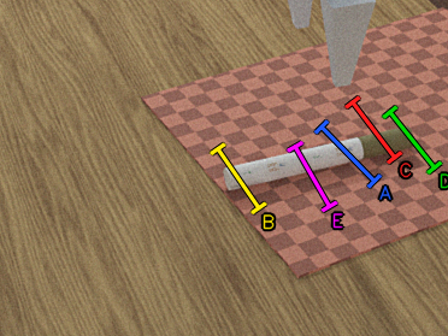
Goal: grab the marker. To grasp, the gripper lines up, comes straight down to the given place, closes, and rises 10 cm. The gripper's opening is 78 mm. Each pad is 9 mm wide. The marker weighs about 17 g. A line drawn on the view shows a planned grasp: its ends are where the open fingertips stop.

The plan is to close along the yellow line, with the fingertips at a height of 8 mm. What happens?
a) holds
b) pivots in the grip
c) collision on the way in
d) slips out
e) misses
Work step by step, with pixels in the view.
Open fingertips: (217, 148) and (258, 207)
Way in: clear.
The fingers overlap it by 8 mm from their tips.
Width at the pads: 15 mm
Once gripped, the pads press on it about 5° from head-on.
Weight: about 17 g
Center of mass: (320, 157), 63 mm horizontally from the middle of where it's gripped
The pads can hold that.
Answer: a
